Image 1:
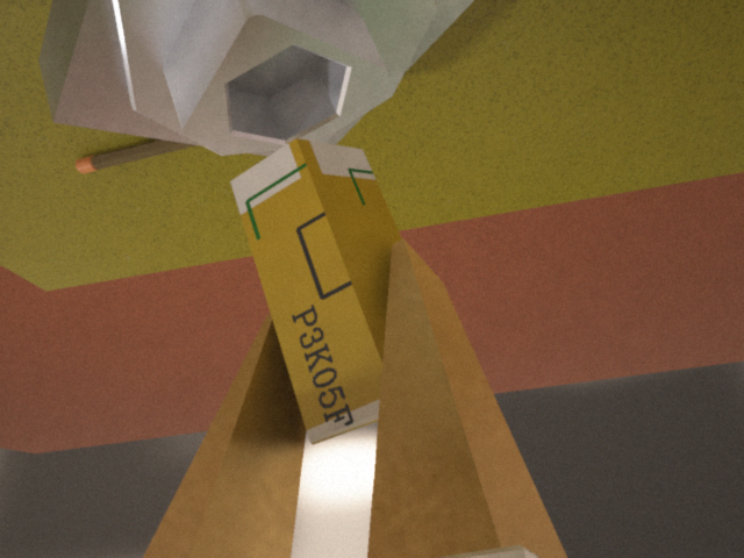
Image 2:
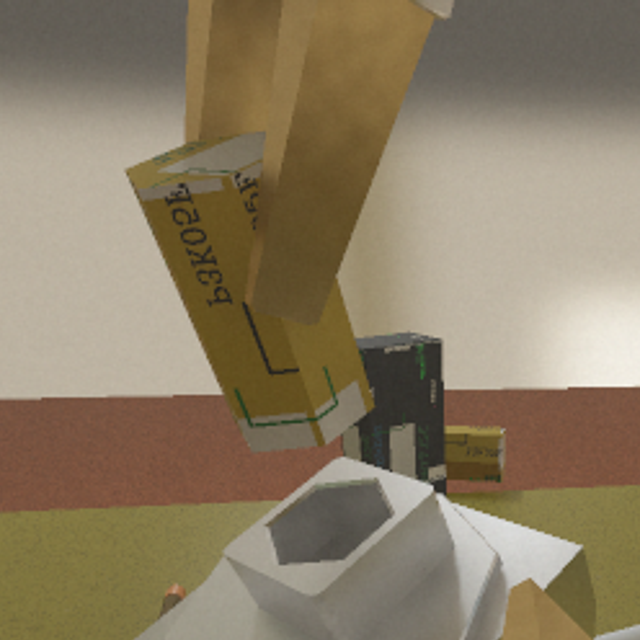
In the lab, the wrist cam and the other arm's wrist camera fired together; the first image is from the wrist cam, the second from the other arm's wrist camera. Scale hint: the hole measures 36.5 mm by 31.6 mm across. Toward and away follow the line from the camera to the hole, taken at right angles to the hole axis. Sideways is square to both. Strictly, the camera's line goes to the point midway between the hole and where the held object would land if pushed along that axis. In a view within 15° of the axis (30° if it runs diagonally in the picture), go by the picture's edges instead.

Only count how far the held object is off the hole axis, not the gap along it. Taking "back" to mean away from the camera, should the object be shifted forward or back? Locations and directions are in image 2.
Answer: forward

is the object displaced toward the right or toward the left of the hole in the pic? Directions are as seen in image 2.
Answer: toward the right

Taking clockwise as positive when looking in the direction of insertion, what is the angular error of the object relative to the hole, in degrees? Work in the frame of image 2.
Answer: -6°

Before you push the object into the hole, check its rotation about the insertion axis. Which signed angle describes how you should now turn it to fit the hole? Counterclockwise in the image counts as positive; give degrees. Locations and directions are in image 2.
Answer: -6°

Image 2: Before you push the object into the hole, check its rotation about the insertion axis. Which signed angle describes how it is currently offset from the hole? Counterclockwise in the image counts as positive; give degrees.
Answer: +6°

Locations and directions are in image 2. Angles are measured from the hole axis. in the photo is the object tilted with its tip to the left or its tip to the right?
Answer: left

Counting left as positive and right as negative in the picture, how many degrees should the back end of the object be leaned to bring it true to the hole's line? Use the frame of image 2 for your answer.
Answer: 5°
